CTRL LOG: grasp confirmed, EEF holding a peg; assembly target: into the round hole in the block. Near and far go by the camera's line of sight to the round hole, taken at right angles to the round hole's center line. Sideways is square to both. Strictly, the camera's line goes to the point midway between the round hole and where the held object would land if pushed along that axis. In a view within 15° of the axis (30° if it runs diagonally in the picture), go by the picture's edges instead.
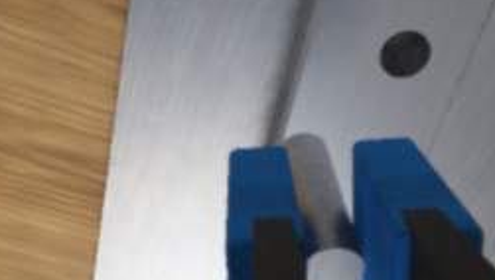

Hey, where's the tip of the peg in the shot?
[301, 155]
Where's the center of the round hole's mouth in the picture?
[405, 54]
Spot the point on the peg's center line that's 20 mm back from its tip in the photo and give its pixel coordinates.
[318, 221]
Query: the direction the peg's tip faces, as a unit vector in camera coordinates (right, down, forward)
[-0.01, -0.62, 0.79]
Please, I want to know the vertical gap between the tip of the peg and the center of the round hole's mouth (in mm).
27.2
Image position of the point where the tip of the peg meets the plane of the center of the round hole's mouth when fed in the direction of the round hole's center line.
[291, 90]
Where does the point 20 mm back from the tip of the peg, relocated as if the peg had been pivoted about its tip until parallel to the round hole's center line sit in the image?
[312, 219]
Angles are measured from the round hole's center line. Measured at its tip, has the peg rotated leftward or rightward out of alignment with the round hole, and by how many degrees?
Leftward, 3°
